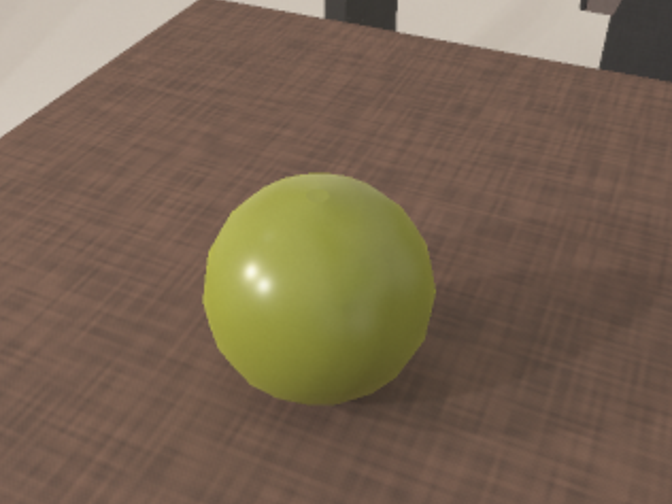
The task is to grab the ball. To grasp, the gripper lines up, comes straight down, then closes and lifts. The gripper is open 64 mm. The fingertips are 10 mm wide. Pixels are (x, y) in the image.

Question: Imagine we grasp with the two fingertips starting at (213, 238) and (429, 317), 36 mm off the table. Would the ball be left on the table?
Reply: No.
